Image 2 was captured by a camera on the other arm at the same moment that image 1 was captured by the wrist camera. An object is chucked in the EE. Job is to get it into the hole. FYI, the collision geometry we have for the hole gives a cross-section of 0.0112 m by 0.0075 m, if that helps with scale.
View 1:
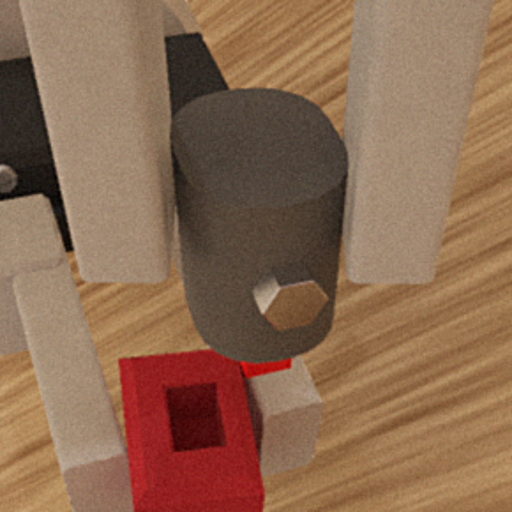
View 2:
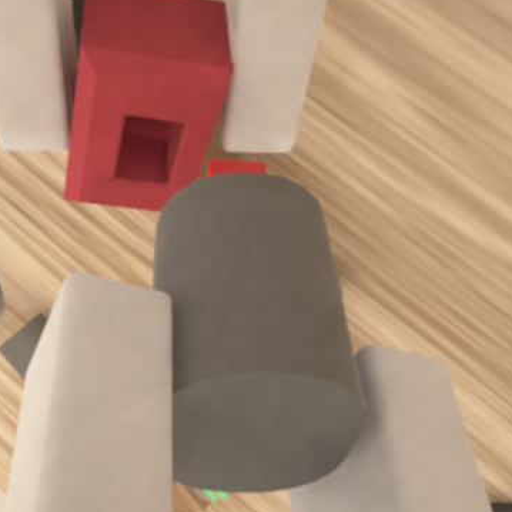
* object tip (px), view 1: (258, 348)
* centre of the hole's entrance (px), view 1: (195, 414)
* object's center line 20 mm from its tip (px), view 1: (258, 236)
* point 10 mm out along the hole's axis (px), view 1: (194, 373)
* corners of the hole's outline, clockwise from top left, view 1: (165, 386), (215, 380), (227, 444), (173, 450)
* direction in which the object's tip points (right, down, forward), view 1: [-0.02, 0.61, 0.79]
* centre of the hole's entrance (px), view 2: (148, 153)
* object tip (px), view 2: (231, 191)
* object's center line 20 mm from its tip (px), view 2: (242, 324)
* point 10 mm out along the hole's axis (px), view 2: (147, 211)
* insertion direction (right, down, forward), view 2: [0.00, -0.81, 0.58]
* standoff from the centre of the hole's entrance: 8.7 mm
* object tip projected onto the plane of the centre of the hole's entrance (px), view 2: (226, 141)
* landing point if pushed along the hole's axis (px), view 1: (255, 385)
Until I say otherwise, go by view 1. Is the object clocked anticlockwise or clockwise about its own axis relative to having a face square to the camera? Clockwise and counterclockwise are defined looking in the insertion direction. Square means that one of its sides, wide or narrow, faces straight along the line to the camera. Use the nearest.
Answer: anticlockwise
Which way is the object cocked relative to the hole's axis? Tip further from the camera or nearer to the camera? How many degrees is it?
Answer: 4.5 degrees nearer
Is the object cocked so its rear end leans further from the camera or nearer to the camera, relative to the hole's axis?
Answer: further
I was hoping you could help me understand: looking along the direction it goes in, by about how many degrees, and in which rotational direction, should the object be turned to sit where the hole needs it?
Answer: 7.2° clockwise
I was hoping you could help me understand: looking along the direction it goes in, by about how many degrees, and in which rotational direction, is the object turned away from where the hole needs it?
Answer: 7.2° counterclockwise
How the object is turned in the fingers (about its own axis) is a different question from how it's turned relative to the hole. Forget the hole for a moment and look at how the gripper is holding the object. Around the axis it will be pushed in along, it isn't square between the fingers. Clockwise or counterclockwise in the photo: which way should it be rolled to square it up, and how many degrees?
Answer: clockwise, 16.9 degrees
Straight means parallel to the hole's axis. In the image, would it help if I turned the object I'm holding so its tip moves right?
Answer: No
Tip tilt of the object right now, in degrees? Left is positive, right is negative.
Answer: -2.5°
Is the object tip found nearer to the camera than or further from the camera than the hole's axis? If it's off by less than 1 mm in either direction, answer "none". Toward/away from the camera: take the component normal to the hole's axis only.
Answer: further
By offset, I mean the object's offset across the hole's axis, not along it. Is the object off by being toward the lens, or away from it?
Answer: Away from the lens, 5.5 mm.
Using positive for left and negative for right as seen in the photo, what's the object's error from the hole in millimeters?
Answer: -8.7 mm
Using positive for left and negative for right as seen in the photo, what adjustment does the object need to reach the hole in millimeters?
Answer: +8.7 mm
